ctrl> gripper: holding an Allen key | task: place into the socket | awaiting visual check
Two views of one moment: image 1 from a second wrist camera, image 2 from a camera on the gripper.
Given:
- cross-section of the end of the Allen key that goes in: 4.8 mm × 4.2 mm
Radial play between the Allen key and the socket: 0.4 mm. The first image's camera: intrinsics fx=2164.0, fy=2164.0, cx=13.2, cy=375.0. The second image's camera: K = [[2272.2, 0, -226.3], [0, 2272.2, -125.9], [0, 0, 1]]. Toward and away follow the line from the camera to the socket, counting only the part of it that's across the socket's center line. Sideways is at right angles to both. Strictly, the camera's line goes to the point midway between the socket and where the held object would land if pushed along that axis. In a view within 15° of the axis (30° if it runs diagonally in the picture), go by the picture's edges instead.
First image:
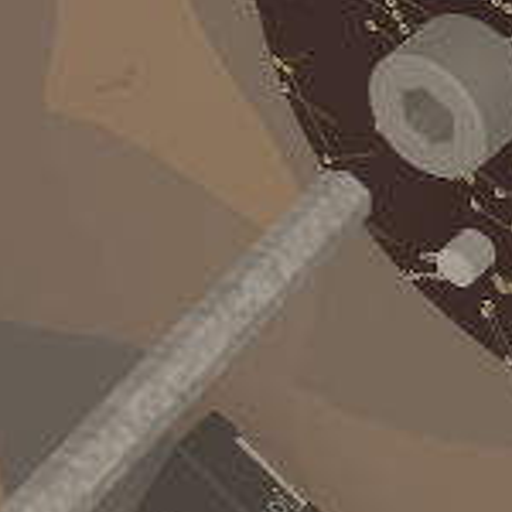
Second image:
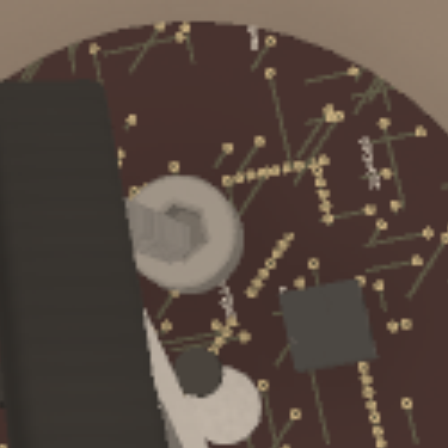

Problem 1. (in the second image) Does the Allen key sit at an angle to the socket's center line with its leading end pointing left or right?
right
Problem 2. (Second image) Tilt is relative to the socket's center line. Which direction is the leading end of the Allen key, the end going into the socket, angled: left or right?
right
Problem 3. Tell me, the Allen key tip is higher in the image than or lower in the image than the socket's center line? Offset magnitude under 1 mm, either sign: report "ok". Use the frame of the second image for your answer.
lower
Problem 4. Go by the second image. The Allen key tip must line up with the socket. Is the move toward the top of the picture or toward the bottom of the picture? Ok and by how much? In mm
2.4 mm up
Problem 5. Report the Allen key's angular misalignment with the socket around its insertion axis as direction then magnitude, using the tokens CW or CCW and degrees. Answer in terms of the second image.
CW 8
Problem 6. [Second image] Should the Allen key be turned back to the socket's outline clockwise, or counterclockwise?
counterclockwise
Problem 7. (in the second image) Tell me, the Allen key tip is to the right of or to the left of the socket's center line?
right
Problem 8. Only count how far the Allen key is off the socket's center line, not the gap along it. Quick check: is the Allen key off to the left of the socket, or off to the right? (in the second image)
It's off to the right.
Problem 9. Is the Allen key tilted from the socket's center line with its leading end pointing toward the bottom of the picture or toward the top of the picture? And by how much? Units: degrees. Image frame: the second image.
1° up
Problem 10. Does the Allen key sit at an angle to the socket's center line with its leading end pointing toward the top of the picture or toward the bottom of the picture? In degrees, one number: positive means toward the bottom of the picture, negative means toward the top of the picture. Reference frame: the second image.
-1
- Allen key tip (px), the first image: (349, 189)
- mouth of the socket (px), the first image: (423, 119)
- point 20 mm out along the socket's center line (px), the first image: (263, 254)
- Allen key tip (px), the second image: (170, 240)
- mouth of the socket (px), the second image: (178, 230)
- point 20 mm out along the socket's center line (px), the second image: (145, 205)
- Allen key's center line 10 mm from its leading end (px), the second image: (143, 229)
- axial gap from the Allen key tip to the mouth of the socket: 11.7 mm
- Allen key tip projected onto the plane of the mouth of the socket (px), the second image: (188, 253)
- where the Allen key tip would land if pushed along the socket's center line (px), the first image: (442, 110)
